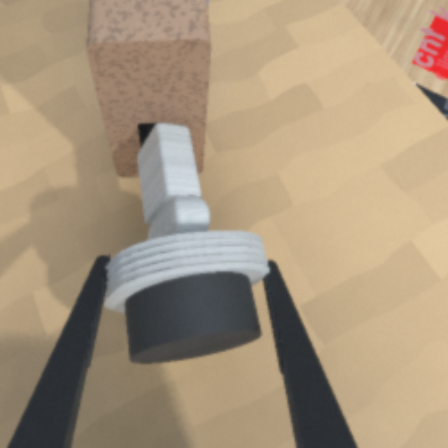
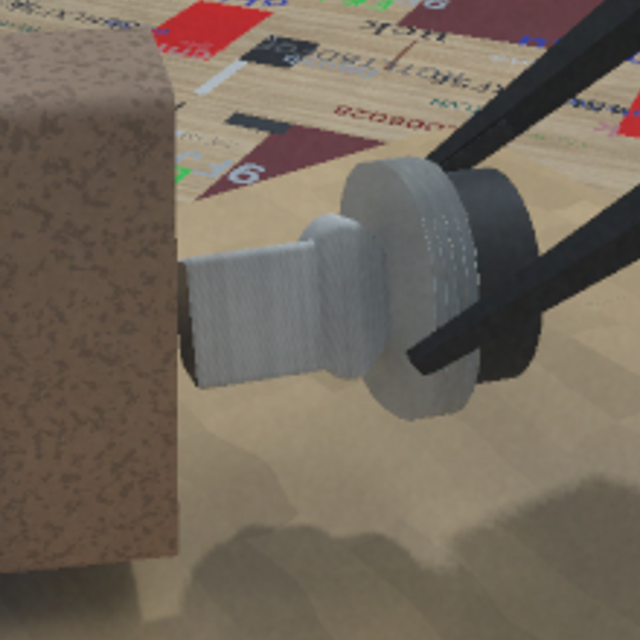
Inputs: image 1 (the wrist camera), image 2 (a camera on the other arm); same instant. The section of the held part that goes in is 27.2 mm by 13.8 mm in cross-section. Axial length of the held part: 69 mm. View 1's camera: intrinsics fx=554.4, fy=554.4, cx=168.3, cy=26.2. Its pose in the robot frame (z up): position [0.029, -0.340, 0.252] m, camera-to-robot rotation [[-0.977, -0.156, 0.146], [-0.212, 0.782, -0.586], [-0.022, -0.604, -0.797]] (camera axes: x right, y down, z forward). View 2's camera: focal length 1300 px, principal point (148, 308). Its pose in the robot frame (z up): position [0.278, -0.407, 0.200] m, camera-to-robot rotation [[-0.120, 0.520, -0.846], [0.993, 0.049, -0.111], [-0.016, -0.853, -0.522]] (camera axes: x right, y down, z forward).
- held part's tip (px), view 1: (163, 139)
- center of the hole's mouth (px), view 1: (157, 138)
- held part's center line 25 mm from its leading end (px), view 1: (173, 204)
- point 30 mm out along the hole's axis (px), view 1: (159, 215)
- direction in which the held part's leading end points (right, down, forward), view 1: [-0.15, -0.78, 0.60]
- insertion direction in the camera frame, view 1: [-0.03, -0.80, 0.60]
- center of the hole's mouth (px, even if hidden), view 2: (163, 361)
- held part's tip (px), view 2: (184, 320)
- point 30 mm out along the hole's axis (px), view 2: (307, 349)
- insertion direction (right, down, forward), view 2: [-0.99, 0.08, -0.10]
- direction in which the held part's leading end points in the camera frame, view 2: [-0.97, 0.14, -0.20]
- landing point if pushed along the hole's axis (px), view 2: (162, 321)
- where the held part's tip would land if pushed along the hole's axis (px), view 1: (162, 129)
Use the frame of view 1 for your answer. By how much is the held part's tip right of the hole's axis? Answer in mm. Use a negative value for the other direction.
2
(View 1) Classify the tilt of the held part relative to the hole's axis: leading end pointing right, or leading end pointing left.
left
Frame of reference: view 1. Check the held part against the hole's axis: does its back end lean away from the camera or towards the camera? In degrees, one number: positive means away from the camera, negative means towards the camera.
-0.3
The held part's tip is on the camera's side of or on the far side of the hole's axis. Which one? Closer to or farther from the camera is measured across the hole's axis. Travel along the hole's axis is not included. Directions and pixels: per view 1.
camera's side
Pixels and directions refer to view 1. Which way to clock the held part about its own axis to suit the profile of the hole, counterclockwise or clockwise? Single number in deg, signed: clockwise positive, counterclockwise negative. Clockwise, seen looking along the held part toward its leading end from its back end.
-19.8
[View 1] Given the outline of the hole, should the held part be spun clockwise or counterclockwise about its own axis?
counterclockwise
